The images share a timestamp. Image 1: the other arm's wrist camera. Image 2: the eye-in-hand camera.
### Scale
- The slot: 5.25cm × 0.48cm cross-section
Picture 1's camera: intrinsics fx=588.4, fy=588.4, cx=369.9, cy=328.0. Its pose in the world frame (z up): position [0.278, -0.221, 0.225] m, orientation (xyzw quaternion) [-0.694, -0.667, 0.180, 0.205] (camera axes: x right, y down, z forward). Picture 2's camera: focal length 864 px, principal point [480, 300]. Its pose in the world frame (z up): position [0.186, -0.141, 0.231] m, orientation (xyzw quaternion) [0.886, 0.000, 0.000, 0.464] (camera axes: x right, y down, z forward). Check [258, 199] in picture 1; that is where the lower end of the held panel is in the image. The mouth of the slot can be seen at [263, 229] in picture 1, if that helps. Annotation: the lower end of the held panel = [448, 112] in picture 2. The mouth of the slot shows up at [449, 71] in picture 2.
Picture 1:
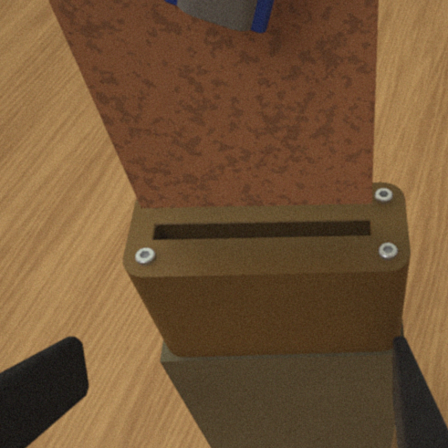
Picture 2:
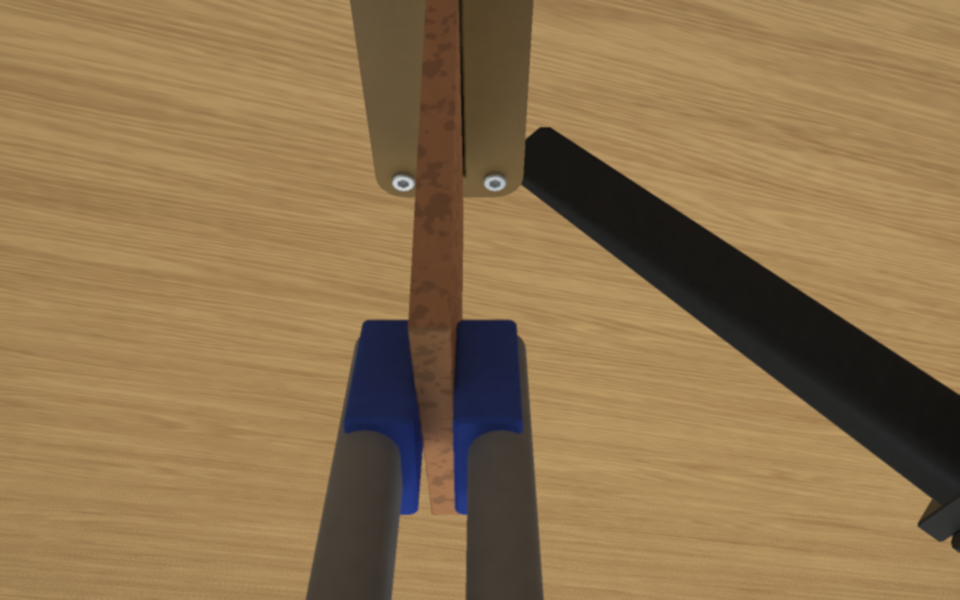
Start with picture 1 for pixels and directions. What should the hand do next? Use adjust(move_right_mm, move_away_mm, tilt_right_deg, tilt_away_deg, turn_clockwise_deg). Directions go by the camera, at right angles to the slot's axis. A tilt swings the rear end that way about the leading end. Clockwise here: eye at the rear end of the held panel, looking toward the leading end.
adjust(-0.2, 0.1, 0, 0, 0)
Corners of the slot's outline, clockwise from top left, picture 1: [155, 223], [370, 219], [371, 234], [152, 239]
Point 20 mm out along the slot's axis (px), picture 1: [251, 167]
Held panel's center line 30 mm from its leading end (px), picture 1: [235, 85]
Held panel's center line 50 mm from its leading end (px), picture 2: [440, 379]
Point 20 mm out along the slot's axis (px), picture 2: [446, 156]
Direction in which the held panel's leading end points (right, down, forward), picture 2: [0.00, -0.82, 0.57]
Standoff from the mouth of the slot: 0.0103 m
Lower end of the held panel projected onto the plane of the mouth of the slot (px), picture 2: [449, 70]
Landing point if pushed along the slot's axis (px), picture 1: [263, 229]
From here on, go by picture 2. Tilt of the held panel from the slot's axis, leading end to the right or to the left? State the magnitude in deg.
0°
